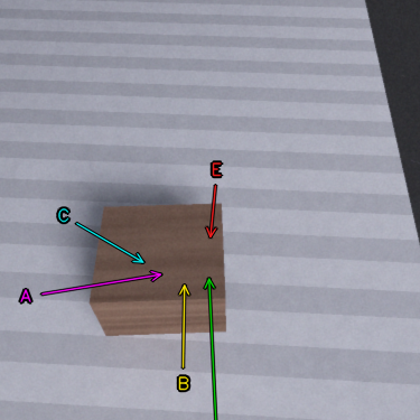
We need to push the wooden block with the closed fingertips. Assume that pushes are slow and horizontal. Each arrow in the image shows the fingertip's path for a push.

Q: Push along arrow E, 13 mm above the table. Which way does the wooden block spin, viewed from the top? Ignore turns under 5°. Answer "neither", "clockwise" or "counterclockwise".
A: clockwise
